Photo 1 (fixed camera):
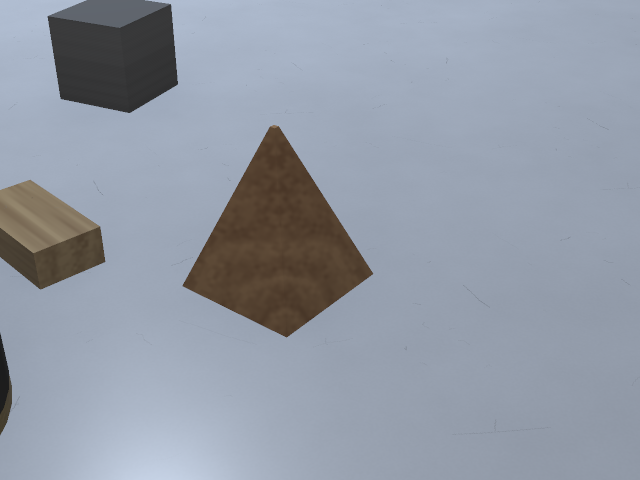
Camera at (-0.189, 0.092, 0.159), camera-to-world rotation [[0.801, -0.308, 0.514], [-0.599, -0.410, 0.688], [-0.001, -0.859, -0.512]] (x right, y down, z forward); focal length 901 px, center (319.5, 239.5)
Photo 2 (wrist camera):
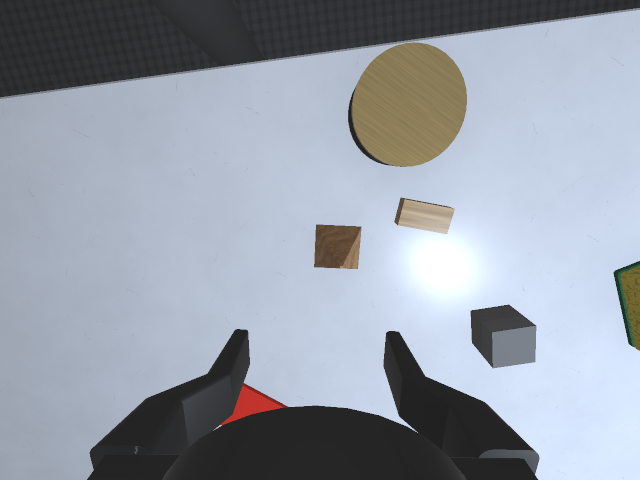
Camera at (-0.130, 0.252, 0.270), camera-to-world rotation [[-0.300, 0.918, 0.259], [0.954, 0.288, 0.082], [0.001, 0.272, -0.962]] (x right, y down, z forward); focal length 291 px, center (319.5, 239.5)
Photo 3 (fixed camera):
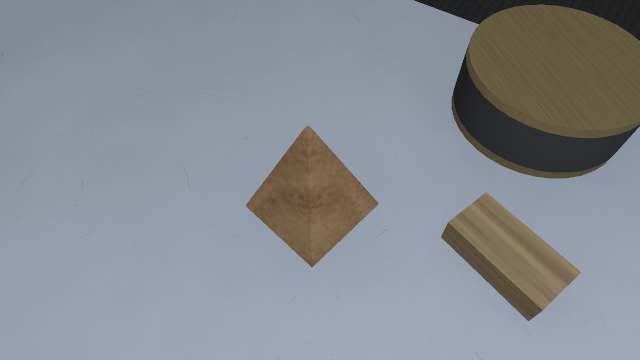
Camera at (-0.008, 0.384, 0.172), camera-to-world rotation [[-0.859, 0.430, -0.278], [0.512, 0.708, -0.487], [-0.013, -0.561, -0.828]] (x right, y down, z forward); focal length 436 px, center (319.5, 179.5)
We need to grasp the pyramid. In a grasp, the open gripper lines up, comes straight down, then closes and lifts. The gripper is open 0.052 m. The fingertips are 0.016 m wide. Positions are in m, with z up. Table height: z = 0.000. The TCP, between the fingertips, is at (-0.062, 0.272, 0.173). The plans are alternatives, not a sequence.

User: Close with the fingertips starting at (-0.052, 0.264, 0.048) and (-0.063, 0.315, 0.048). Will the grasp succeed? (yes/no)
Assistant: yes

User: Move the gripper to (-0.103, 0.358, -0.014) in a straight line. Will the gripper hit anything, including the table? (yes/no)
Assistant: yes

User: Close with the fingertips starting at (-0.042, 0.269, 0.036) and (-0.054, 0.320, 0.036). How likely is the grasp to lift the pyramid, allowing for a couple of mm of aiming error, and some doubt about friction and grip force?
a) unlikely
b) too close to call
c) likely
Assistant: c

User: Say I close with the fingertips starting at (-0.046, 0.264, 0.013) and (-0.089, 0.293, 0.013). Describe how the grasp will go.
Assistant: It slips out as the fingers close.

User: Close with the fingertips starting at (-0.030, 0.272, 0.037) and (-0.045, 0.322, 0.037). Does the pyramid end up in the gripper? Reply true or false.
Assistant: false

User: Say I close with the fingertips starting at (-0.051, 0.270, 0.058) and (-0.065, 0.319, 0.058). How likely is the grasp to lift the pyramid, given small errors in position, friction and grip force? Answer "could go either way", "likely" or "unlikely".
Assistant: unlikely

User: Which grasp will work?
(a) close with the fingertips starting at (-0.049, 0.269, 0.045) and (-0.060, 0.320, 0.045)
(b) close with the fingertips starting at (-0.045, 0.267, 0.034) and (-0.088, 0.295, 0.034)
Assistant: (a)

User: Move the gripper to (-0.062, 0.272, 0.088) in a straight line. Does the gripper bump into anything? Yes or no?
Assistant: No
